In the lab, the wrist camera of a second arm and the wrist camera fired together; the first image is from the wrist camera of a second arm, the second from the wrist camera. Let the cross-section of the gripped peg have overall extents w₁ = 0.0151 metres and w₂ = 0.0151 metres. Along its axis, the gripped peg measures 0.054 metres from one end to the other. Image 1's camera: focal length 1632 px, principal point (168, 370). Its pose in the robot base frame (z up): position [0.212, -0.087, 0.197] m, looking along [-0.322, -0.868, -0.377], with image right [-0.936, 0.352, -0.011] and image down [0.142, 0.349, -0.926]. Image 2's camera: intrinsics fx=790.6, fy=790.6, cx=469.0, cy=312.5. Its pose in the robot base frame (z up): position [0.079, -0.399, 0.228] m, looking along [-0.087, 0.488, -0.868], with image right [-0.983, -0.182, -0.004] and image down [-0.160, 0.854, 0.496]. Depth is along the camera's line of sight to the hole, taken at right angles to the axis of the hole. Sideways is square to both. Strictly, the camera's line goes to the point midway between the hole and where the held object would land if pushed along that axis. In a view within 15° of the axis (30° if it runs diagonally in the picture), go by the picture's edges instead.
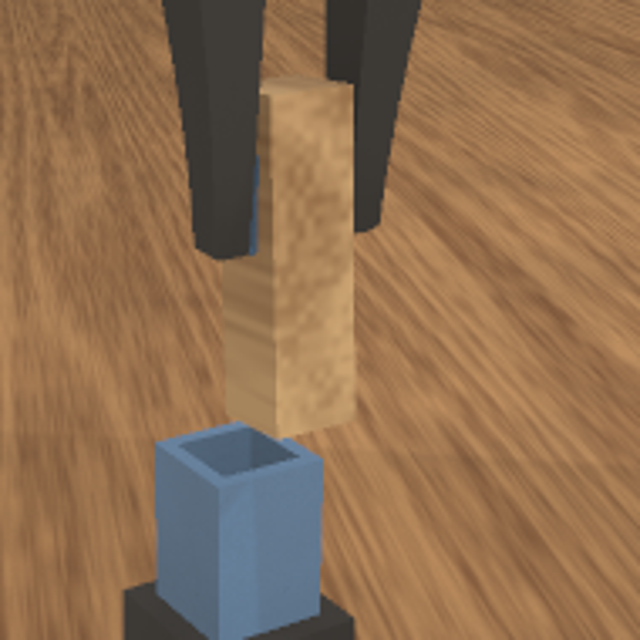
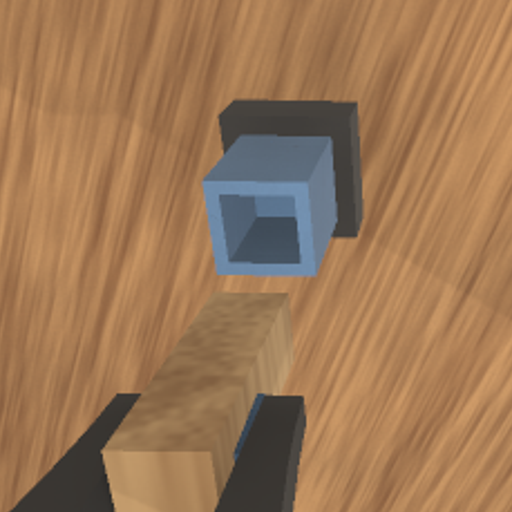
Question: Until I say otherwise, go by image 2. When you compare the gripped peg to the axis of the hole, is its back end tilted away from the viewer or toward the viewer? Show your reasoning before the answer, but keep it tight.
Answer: If it were straight, the gripped peg would be seen about 34° from end-on
It's seen about 30° from end-on
Its back end leans 34 - 30 = 4° toward the viewer, so its leading end points away from the viewer
Answer: Toward
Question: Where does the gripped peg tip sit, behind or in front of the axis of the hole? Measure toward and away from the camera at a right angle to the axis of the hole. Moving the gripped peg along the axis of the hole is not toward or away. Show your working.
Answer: Image 2: leading end at (254, 326), hole at (260, 230)
Image 1: leading end at (289, 417), hole at (238, 450)
Let g be the gap along the axis, d the offset away from image 2's camera, and s the offset to the right in image 2
s ≈ 7.8 mm
In image 2 it looks 17.7 mm out along the axis: 0.47 g + 0.88 d - 0.04 s = 17.7
In image 1 it looks 5.5 mm out along the axis: 0.91 g - 0.42 d + 0.02 s = 5.5
Solving: g = 12.3 mm, d = 13.9 mm
Answer: Behind
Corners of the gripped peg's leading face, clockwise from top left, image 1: (226, 414), (301, 396), (354, 420), (277, 440)
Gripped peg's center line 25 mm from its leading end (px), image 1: (287, 269)
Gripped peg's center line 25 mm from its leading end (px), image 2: (221, 389)
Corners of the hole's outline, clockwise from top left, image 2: (218, 194), (294, 196), (301, 264), (228, 262)
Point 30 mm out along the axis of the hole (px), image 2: (220, 299)
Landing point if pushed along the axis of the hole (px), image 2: (268, 297)
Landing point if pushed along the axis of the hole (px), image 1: (288, 485)
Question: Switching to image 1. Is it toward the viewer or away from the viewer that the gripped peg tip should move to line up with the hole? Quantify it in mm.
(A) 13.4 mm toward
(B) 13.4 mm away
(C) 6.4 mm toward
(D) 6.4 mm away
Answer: B
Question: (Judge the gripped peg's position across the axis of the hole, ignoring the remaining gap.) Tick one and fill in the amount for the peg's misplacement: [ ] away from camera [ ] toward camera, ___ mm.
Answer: Toward camera, 13.4 mm
